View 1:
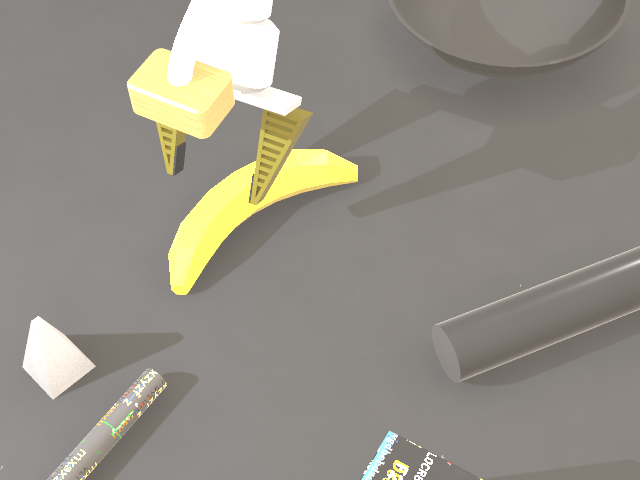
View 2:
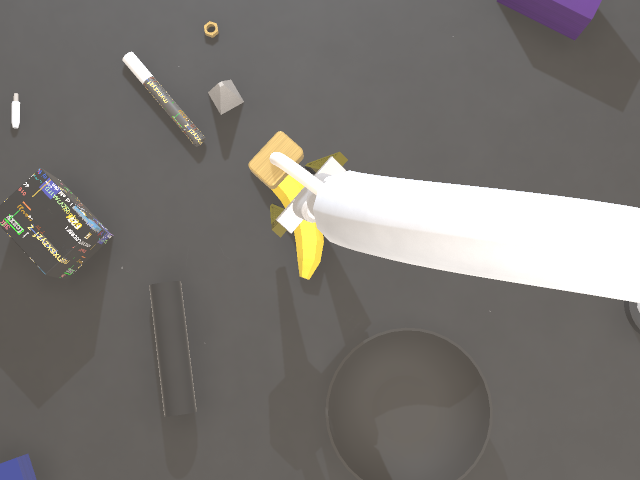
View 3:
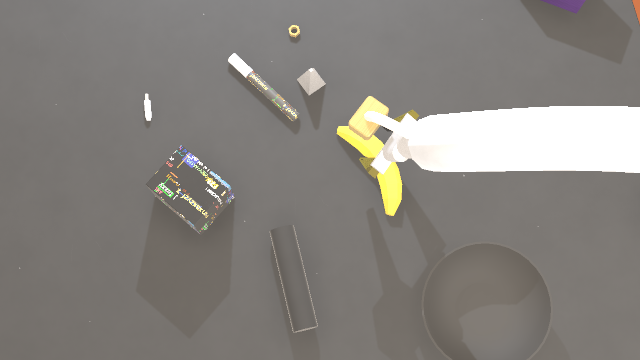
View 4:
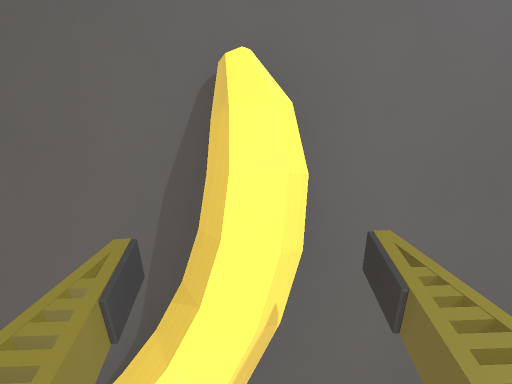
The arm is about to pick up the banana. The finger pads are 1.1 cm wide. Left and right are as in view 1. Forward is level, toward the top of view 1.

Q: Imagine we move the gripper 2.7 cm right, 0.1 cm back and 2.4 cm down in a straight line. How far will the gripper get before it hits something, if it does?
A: About 2.7 cm
